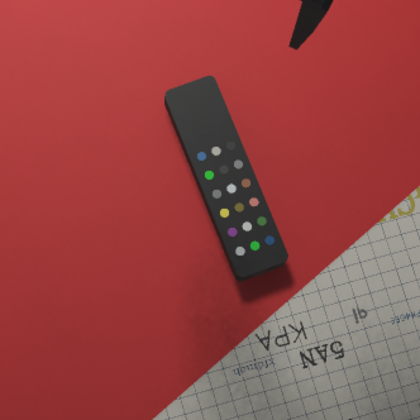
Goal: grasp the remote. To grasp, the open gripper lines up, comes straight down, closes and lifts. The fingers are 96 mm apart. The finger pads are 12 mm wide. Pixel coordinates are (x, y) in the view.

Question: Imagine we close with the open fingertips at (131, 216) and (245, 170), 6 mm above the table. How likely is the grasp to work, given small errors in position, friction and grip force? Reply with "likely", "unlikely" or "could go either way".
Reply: unlikely
